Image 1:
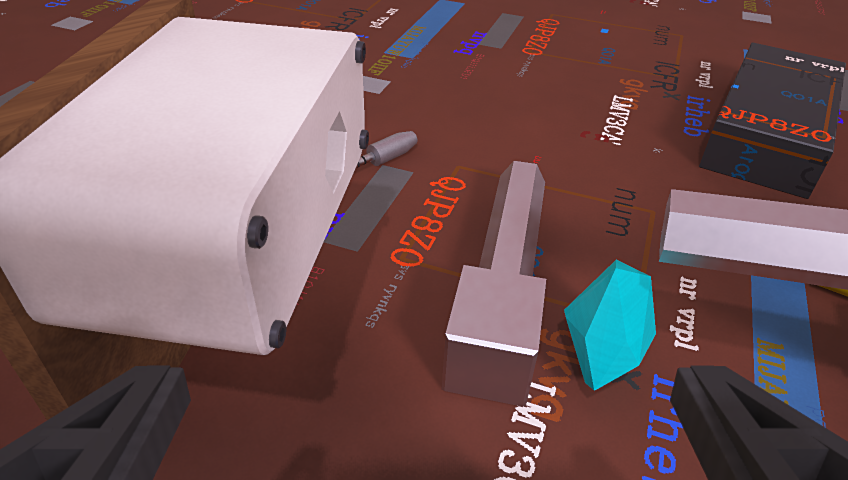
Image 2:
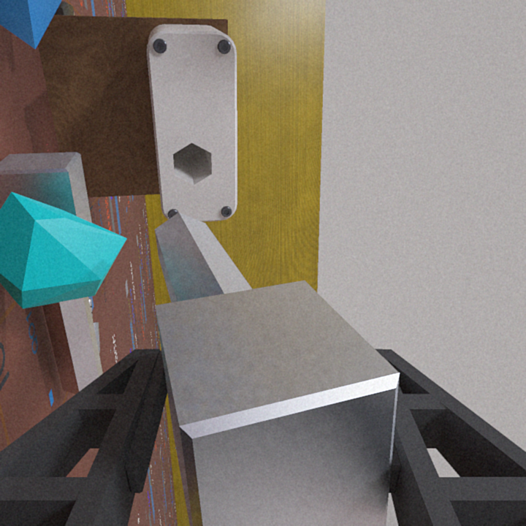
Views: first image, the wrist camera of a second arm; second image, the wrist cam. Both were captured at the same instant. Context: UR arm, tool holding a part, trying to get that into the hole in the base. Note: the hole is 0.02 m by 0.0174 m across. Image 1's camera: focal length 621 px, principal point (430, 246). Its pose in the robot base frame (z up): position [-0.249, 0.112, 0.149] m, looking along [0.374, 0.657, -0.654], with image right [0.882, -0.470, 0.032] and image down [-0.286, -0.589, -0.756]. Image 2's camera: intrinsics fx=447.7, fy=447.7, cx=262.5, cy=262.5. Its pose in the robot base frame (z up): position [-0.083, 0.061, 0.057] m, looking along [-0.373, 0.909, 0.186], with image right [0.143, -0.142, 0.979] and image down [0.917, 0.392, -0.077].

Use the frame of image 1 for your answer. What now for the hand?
Swing the part's tail end 11° away from the camera, pivoting on its tip. Shift the part 8.5 mm up in the image and 2.7 mm towards the camera. Then slide it straight in.
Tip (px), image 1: (664, 225)
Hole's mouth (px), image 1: (336, 153)
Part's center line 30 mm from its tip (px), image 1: (806, 244)
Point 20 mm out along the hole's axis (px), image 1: (417, 161)
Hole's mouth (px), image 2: (192, 164)
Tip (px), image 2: (181, 240)
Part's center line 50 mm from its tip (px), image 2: (216, 311)
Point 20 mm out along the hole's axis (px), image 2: (196, 179)
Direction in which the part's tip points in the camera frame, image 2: [-0.30, -0.34, 0.89]
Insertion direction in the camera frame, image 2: [-0.20, -0.50, 0.84]
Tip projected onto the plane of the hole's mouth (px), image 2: (173, 159)
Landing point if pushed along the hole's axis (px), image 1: (336, 187)

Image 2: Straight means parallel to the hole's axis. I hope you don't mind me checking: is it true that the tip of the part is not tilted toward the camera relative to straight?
Yes

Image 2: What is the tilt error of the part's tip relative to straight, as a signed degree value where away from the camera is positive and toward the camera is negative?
+9°
